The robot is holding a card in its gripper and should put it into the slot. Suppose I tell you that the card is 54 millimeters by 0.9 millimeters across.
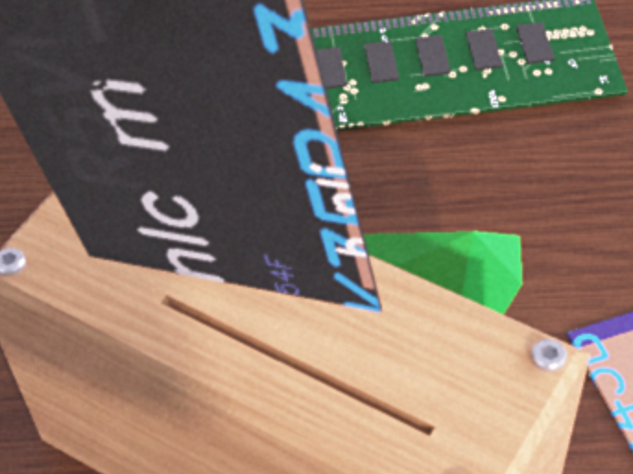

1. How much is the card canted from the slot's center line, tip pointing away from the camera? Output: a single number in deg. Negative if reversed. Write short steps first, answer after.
If it were straight, the card would be seen about 37° from end-on
It's seen about 39° from end-on
Its tail end leans 39 - 37 = 2° farther from the camera, so its tip points closer to the camera
=> -2
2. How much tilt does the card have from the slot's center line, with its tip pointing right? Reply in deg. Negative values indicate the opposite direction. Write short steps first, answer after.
Tip at (229, 282)
50 mm back along its center line: (141, 68)
If it were straight, that would be at (193, 63)
The difference has a component of 52.9 px left
At about 7.37 px/mm, that's 52.9 / 7.37 = 7.2 mm
Its tail end leans asin(7.2 / 50) = 8° that way, so its tip points right
=> 8
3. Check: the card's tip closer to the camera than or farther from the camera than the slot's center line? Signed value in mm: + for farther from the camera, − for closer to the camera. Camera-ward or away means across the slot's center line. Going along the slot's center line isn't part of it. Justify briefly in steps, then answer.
Tip at (229, 282), slot at (292, 362)
Gap along the axis ≈ 16.4 mm
Pushed straight in, it lands at (238, 336)
Its miss has a component of 32.5 px farther from the camera
Scale that way ≈ 4.74 px/mm
Offset = 32.5 / 4.74 = 6.9 mm
=> 6.9
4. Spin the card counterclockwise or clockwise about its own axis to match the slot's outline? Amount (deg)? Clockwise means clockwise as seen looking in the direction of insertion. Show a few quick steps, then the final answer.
Across its tip, its midline runs from (97, 256) to (373, 309)
Matched to the slot, that would run from (111, 235) to (360, 334)
So it's rolled about 11° counterclockwise
=> 11° clockwise
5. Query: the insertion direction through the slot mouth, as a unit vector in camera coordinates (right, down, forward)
[0.07, 0.58, 0.81]
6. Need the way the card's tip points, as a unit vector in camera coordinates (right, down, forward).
[0.22, 0.57, 0.80]
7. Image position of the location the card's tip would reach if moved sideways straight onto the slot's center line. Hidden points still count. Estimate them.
(286, 308)
